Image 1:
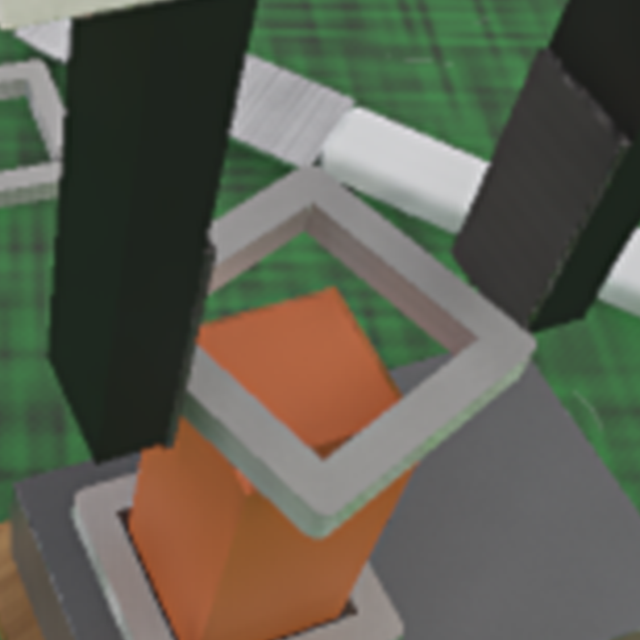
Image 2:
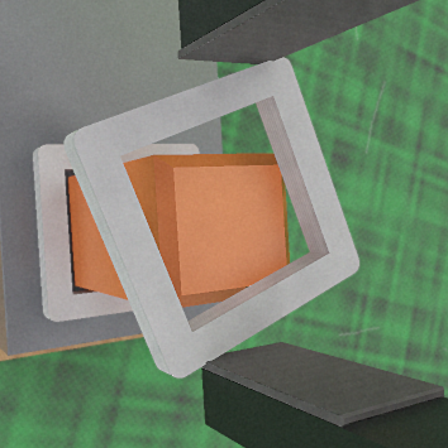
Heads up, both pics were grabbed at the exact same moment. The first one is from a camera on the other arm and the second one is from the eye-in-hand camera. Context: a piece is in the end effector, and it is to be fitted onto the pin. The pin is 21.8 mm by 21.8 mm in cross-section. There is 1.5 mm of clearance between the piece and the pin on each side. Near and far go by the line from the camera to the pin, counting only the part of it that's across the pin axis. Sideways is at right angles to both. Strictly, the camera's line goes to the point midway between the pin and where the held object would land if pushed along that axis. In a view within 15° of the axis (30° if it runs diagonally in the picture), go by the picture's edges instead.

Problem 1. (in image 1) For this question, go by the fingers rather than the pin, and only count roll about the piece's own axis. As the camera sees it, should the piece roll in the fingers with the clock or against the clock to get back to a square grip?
with the clock
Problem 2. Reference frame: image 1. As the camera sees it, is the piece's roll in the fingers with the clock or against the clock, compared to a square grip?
against the clock
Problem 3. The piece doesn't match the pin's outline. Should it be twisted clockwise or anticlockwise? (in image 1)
clockwise
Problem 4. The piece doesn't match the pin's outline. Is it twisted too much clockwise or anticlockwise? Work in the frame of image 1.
anticlockwise
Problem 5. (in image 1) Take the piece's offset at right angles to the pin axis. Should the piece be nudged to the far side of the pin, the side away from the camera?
No
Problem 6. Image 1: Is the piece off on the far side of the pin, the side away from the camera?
Yes
